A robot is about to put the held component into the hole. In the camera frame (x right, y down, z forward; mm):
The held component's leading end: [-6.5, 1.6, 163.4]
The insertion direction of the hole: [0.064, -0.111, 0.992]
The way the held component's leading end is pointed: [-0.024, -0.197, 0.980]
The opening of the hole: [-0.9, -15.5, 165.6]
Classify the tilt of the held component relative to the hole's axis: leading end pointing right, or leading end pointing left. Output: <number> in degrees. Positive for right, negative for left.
-5
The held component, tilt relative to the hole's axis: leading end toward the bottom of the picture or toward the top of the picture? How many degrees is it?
5° up
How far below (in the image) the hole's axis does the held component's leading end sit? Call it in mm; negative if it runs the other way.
16.8
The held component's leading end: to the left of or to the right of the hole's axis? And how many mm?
5.3 mm left
